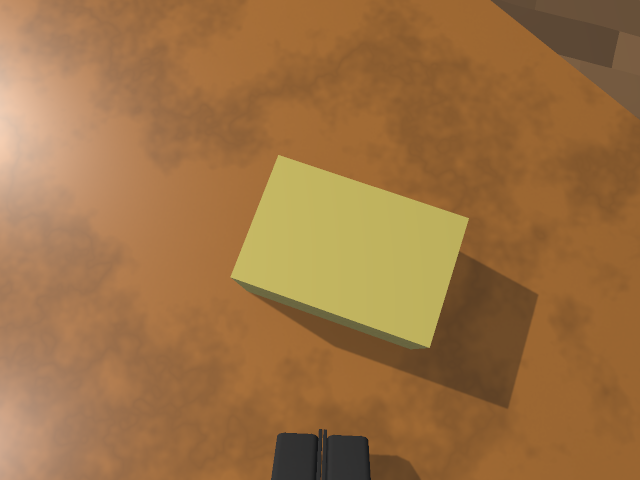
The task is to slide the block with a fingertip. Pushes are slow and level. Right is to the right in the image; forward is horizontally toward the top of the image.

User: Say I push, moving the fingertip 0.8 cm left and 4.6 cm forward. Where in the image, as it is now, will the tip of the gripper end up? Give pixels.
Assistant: (290, 255)

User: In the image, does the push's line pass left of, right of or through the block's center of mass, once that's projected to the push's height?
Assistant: Left of it

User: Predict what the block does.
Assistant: It slides, and turns clockwise by about 20° (seen from above).

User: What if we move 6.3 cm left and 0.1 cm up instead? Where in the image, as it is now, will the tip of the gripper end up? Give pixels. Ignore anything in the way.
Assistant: (53, 450)

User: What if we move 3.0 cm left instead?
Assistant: (193, 449)

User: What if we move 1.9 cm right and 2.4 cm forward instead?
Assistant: (401, 345)

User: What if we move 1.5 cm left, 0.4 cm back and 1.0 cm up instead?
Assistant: (253, 476)
